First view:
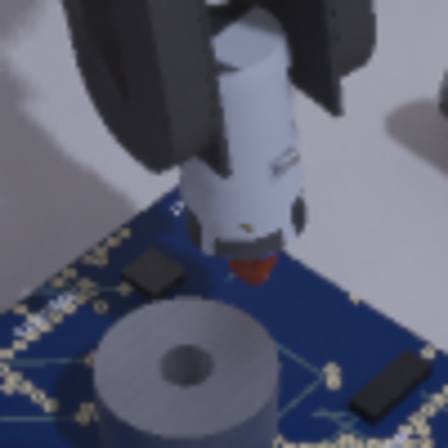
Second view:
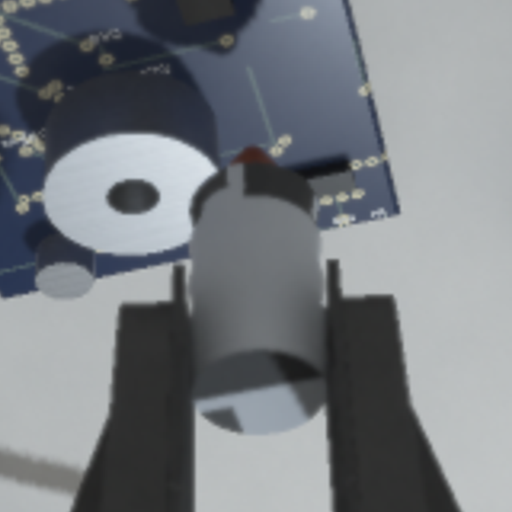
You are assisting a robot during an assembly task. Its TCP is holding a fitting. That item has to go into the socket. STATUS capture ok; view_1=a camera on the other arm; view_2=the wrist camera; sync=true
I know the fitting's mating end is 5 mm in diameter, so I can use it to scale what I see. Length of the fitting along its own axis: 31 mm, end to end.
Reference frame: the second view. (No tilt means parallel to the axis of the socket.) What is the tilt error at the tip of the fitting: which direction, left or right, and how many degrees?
Right, 3°
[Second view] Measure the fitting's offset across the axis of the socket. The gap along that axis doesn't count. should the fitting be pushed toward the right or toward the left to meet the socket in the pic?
toward the left
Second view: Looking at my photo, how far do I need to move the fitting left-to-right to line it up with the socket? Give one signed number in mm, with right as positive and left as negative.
-12.4 mm
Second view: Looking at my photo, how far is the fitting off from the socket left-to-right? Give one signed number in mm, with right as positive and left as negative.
+12.4 mm
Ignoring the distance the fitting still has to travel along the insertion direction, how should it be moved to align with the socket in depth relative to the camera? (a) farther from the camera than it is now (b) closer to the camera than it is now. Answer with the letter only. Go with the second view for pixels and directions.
a
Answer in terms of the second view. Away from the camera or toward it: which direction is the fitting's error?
Toward the camera.
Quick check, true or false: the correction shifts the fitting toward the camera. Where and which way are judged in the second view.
False
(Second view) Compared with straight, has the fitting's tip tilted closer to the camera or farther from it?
Farther from the camera.
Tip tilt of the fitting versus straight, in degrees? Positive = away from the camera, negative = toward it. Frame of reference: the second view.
+6°
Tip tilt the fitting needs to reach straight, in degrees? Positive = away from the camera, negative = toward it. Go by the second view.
-6°
